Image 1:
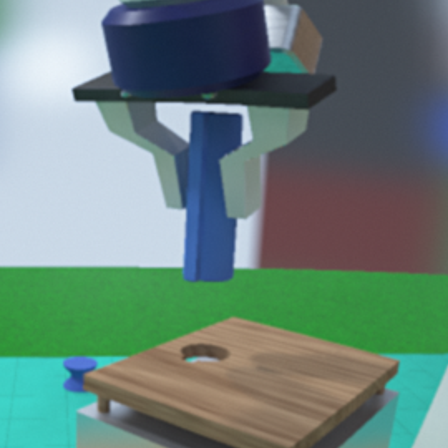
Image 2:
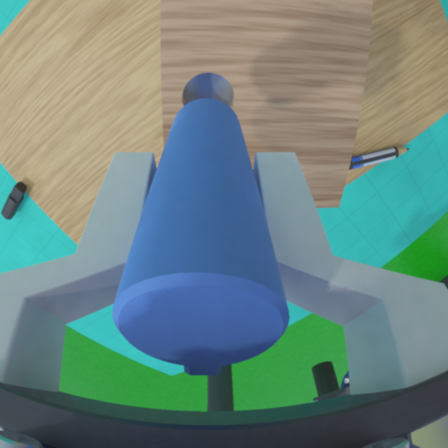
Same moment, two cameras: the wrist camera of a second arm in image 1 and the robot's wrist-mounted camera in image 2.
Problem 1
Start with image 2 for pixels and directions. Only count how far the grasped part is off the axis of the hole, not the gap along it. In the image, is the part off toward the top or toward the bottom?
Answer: Bottom
